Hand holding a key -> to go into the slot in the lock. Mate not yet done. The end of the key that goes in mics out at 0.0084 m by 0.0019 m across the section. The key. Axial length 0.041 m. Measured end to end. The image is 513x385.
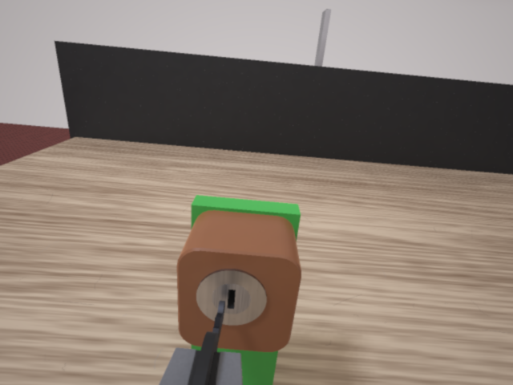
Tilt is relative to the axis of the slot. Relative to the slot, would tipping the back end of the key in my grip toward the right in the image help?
Yes
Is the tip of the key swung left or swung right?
It's swung right.
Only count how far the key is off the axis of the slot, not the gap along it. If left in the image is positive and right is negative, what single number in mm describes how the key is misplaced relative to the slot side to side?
+3 mm
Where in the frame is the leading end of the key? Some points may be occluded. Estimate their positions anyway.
[222, 303]
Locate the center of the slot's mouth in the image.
[231, 299]
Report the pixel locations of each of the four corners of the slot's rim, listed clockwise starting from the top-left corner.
[228, 289], [235, 289], [234, 308], [227, 308]
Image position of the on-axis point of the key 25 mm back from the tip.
[208, 368]
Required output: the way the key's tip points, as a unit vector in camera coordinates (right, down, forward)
[0.06, -0.39, 0.92]
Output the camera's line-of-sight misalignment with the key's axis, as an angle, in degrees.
45 deg
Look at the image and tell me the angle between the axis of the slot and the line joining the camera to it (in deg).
44 deg
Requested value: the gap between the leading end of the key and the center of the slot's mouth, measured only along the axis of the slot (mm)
2 mm
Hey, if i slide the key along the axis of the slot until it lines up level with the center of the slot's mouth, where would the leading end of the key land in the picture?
[223, 298]
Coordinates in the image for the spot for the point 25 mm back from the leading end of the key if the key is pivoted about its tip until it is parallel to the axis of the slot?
[211, 368]
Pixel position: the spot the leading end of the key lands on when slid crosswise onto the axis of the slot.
[230, 303]
